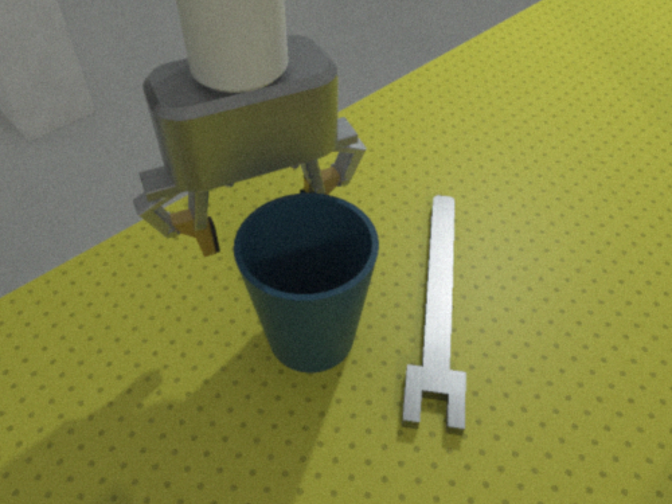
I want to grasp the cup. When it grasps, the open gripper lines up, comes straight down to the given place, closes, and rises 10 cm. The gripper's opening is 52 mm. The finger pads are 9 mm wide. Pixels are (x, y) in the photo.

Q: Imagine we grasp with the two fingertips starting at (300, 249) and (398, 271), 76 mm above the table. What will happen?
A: It's held firmly, and lifts cleanly.
